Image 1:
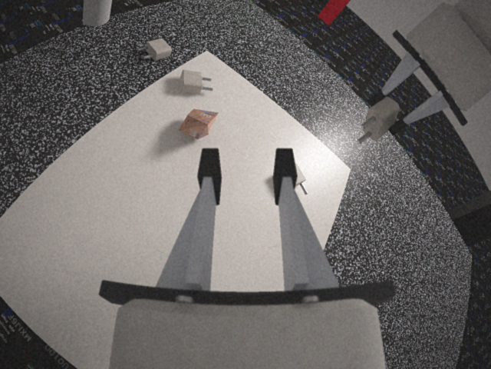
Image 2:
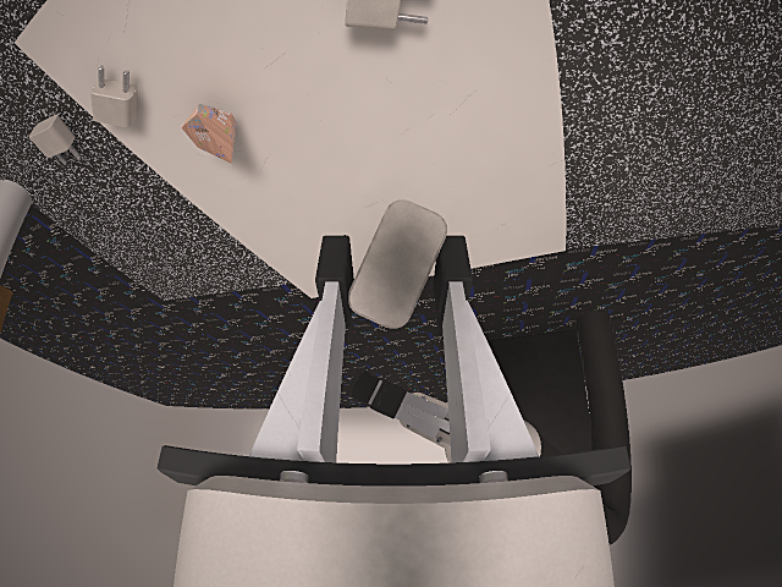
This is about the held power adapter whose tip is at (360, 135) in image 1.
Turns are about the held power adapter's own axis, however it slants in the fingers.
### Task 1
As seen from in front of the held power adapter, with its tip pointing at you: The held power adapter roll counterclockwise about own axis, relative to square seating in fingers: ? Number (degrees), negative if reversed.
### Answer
+24
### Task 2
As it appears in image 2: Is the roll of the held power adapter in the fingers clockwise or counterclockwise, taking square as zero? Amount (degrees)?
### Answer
clockwise, 24°
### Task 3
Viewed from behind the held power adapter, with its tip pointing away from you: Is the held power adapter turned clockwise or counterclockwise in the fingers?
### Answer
clockwise
